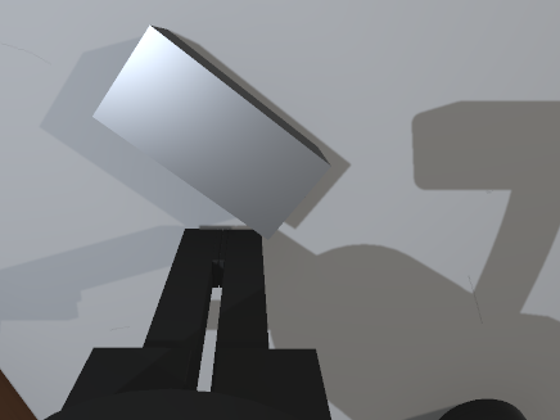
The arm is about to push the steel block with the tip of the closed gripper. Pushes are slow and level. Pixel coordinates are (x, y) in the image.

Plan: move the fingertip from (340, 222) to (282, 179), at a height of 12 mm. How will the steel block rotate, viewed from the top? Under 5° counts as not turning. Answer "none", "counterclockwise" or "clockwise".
none
